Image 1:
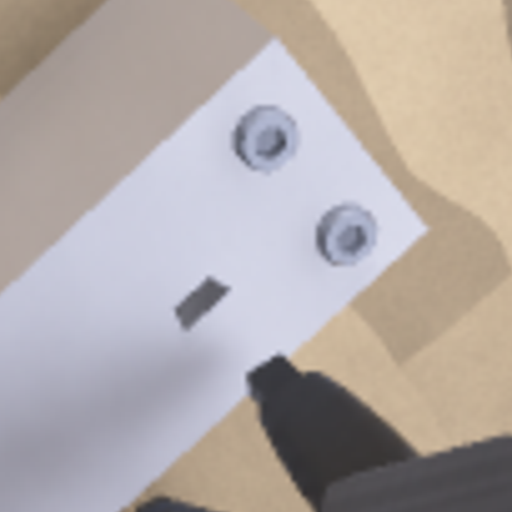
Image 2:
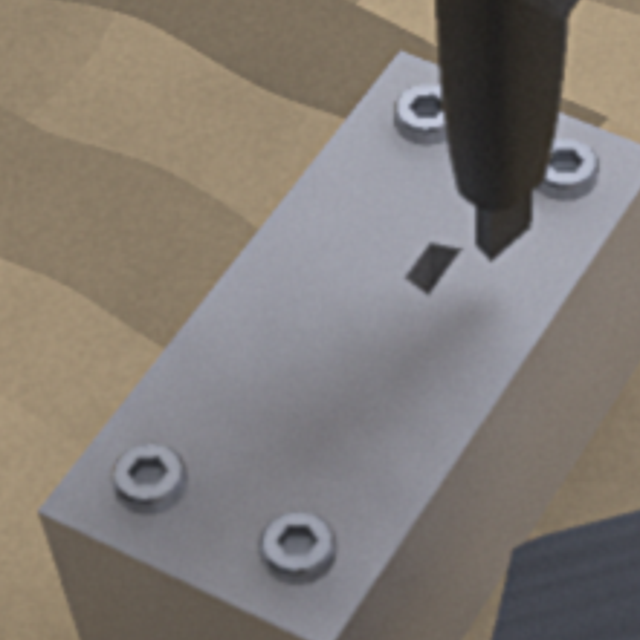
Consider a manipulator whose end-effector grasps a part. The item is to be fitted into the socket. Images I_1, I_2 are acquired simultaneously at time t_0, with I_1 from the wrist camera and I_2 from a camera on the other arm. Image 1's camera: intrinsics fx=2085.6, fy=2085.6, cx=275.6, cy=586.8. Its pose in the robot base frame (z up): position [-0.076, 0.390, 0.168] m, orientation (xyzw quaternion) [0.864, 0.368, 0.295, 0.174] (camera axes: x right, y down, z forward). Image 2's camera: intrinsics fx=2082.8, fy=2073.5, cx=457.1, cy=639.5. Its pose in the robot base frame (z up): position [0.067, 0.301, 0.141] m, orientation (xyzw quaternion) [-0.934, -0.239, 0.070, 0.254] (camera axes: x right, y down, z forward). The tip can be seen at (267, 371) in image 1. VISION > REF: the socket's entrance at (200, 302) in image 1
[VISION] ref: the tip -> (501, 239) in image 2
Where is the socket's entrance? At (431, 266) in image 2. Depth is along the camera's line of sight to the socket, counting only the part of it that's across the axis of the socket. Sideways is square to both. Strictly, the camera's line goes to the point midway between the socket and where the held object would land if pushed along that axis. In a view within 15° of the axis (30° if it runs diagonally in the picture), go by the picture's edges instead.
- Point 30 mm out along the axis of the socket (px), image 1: (352, 480)
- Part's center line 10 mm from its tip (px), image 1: (316, 427)
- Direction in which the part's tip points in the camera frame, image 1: [-0.38, -0.51, 0.77]
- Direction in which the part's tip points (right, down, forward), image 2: [0.01, 0.52, 0.86]
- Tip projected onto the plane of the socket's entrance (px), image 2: (500, 291)
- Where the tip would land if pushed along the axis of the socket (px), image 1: (241, 341)
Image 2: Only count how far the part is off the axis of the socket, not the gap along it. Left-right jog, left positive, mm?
5.0 mm
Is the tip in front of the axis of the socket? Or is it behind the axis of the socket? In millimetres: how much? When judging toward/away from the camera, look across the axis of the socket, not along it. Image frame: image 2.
In front, 2.5 mm
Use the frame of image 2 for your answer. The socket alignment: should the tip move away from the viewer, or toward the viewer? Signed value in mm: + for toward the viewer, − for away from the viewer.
-2.5
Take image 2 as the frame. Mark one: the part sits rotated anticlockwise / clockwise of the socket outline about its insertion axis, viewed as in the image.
clockwise
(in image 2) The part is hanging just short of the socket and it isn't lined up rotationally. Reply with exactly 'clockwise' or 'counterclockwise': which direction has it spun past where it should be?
clockwise
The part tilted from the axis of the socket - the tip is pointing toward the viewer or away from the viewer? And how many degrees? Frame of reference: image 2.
0°
